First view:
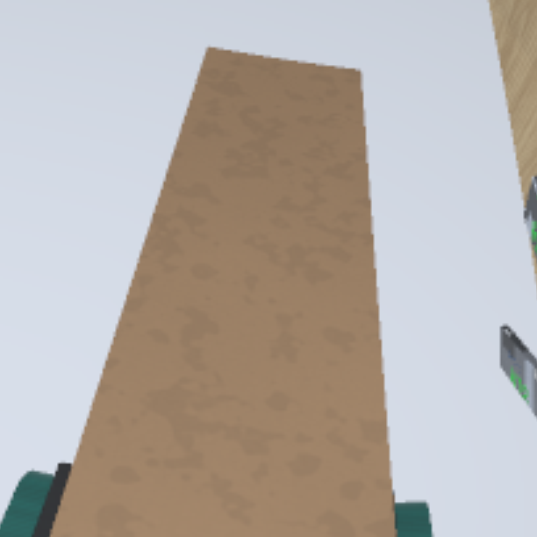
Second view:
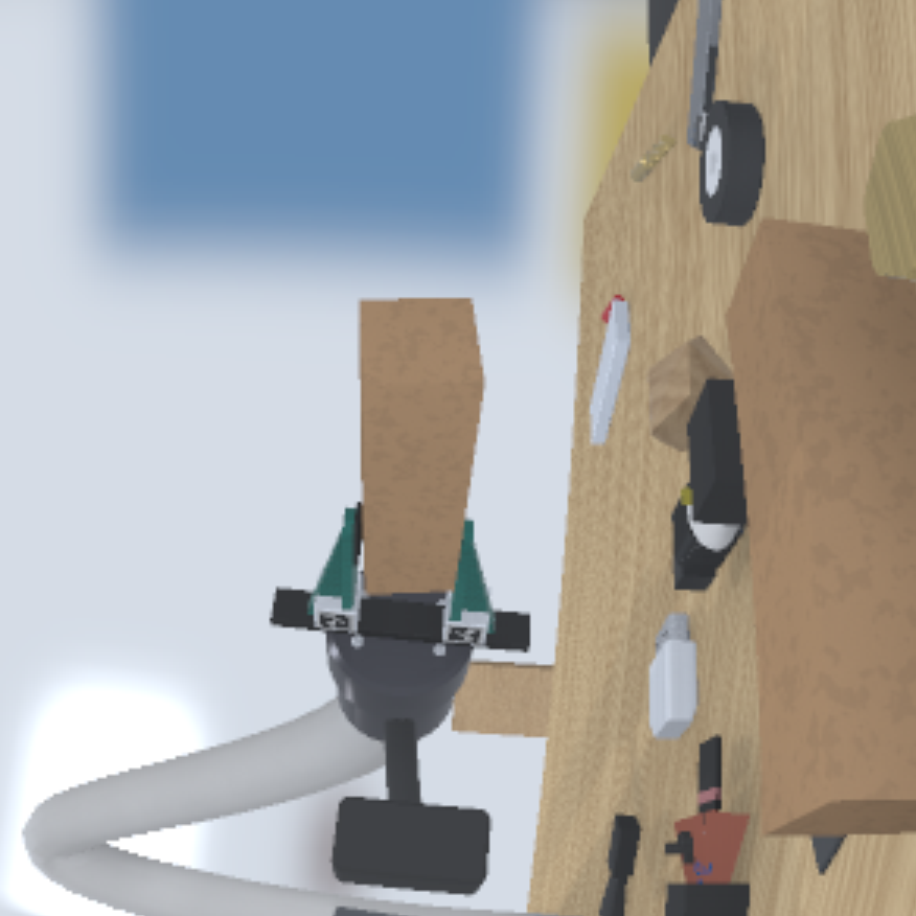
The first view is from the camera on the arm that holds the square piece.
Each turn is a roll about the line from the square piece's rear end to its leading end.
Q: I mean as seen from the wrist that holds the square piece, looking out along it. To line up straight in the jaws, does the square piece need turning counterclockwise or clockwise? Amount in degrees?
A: counterclockwise, 9°
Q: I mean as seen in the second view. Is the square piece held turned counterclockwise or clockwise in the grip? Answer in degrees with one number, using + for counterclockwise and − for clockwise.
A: +9
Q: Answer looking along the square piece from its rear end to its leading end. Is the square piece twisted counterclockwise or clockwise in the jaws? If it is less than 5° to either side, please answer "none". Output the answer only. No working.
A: clockwise
